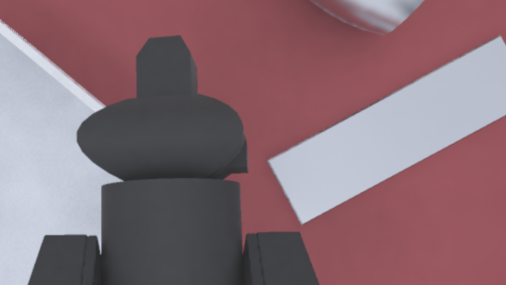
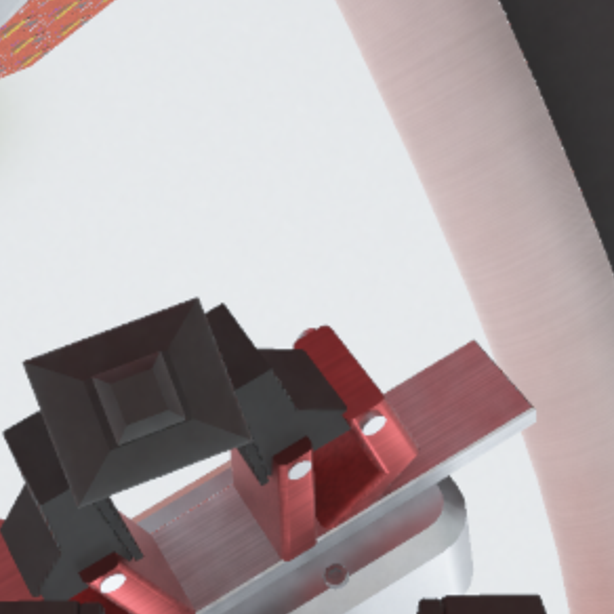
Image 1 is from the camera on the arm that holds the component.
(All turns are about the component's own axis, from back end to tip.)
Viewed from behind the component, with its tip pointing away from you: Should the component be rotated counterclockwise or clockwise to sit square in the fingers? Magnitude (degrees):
10 degrees clockwise
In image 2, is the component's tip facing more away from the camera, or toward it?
Toward
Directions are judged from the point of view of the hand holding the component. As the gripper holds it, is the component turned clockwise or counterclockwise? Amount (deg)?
10 degrees counterclockwise
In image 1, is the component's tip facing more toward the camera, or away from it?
Away
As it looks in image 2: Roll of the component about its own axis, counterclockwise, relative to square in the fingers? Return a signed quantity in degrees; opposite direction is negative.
-10
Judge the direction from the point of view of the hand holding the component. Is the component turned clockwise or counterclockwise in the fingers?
Counterclockwise
